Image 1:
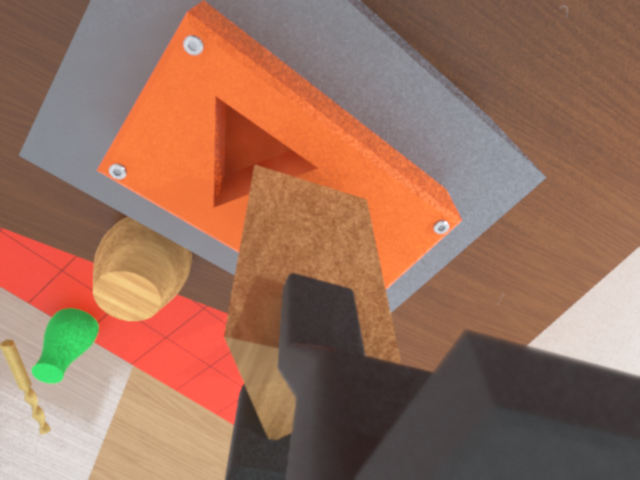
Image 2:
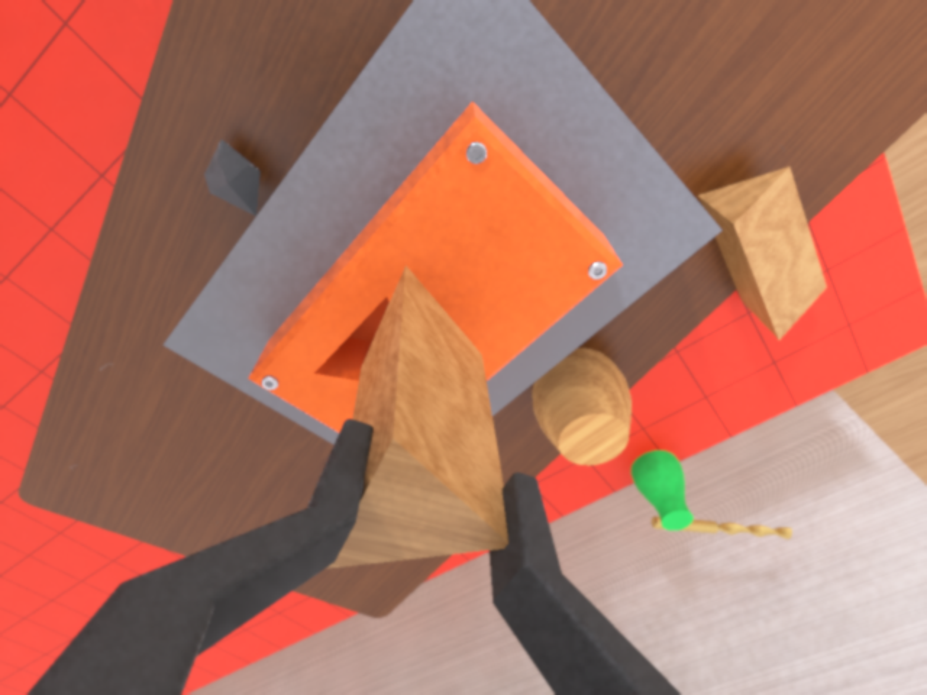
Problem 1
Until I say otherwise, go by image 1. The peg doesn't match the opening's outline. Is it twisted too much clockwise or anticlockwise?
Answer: anticlockwise

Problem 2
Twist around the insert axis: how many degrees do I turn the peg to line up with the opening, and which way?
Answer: 18°, clockwise

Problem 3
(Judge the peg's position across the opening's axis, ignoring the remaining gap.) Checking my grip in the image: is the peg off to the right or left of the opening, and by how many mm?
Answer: Right, 17.4 mm

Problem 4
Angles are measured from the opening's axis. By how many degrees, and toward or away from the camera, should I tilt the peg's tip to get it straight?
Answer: 2 degrees, away from the camera.

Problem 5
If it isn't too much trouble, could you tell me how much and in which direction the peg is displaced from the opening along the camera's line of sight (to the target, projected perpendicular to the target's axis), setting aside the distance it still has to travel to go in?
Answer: 9.4 mm away from the camera

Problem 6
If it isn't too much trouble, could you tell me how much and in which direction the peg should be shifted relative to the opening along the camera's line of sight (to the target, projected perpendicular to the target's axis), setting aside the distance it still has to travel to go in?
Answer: 9.4 mm toward the camera

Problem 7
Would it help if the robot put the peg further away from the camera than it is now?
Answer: No
